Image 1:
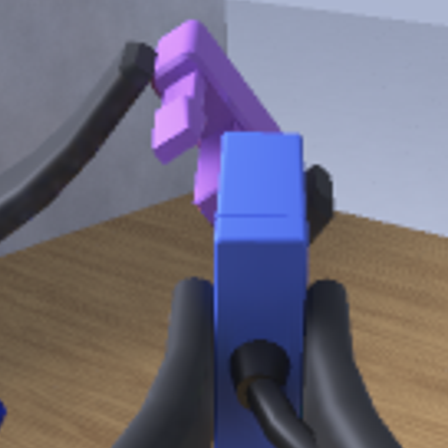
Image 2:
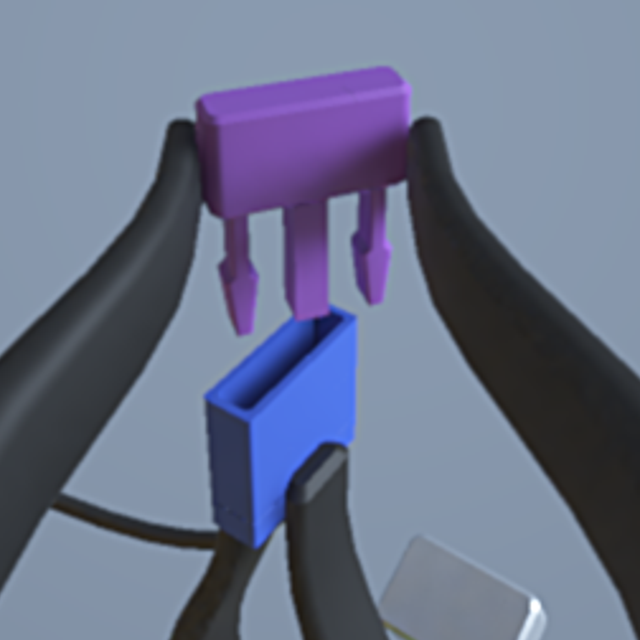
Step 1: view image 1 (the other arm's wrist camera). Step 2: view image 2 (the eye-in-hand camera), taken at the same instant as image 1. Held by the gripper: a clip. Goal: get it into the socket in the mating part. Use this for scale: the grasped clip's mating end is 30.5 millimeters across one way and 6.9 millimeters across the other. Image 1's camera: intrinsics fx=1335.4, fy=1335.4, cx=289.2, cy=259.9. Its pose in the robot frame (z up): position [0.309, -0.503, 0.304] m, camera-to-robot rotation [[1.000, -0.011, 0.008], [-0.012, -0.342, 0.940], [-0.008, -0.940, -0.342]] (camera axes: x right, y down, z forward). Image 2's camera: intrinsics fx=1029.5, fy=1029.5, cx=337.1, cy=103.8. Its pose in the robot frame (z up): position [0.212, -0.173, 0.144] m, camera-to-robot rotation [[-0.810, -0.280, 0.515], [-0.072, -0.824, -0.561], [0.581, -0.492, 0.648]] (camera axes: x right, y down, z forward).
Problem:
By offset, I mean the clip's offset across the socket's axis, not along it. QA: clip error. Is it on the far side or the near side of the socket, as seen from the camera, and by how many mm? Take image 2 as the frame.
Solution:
Near side, 4.5 mm

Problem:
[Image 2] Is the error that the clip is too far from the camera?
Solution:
No

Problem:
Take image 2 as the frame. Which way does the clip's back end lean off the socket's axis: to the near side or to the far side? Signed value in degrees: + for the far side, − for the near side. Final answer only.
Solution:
0

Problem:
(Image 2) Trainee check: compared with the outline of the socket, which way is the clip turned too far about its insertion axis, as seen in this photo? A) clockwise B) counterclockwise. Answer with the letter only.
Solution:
A

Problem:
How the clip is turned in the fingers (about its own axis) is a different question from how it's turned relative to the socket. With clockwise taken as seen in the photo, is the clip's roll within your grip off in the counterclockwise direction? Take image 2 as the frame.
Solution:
Yes

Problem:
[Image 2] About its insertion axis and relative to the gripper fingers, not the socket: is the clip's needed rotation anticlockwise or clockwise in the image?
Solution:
clockwise

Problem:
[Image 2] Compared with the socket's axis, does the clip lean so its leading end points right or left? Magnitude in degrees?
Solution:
0°

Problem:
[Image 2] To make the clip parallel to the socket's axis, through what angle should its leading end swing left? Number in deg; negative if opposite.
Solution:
0

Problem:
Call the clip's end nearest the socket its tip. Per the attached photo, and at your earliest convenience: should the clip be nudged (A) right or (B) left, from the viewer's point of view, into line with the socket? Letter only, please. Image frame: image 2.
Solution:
B

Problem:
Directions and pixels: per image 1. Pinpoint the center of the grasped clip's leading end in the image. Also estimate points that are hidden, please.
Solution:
(222, 206)

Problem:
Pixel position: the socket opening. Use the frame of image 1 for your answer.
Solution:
(261, 244)

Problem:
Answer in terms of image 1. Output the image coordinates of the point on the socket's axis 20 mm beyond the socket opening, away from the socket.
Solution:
(262, 186)

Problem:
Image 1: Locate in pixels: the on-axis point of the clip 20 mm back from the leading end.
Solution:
(226, 155)

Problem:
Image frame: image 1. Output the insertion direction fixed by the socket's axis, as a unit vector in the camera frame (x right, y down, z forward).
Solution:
[0.01, 0.47, -0.88]

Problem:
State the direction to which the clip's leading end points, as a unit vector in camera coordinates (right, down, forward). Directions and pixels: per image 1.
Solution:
[0.01, 0.47, -0.88]

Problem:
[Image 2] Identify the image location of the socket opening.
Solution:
(284, 354)

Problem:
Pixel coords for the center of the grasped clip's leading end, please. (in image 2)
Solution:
(306, 307)

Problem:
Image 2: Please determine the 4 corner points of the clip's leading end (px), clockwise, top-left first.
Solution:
(226, 312), (370, 280), (384, 302), (237, 337)

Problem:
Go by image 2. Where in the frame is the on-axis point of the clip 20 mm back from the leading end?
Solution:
(305, 214)

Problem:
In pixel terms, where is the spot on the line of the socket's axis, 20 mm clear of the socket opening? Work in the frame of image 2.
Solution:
(282, 269)

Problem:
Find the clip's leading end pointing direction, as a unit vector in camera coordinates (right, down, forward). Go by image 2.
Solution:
[-0.01, 0.88, 0.47]

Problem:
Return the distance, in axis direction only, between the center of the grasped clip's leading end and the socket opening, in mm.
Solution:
14.7 mm

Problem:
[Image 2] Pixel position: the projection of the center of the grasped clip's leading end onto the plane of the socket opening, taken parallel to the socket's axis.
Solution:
(306, 370)

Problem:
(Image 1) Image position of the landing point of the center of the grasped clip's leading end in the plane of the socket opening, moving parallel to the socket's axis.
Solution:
(219, 250)
